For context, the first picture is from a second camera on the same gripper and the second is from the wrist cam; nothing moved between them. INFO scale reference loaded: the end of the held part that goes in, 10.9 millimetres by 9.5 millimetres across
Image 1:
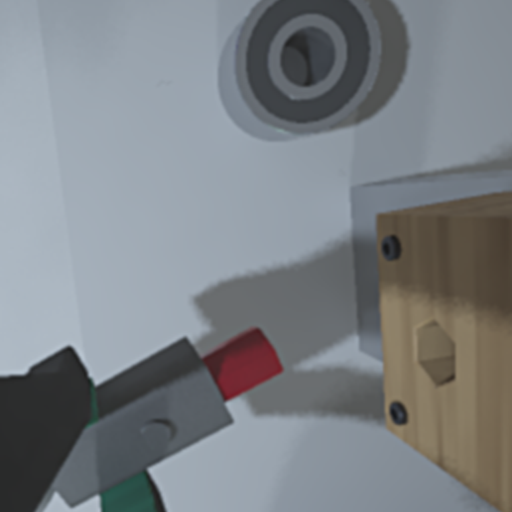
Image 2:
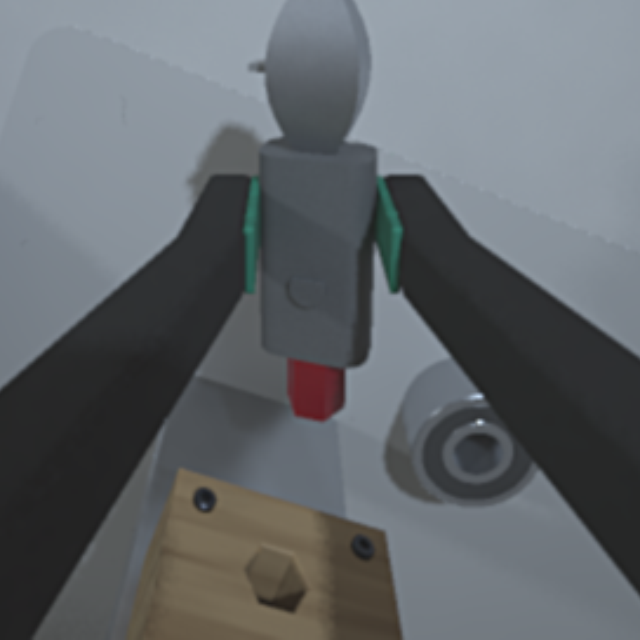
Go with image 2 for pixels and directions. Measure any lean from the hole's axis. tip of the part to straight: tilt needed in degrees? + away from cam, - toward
-7.4°
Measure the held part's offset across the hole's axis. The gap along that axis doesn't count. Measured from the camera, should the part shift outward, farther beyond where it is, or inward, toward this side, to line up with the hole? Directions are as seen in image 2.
Inward
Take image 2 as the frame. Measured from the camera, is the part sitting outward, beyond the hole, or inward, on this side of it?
Outward
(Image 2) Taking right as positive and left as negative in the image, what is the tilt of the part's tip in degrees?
18.9°
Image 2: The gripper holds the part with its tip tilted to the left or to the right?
The tip is tilted to the right.
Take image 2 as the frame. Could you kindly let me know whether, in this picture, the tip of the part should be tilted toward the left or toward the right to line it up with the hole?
The tip should be tilted toward the left.
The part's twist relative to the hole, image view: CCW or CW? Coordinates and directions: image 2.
CW
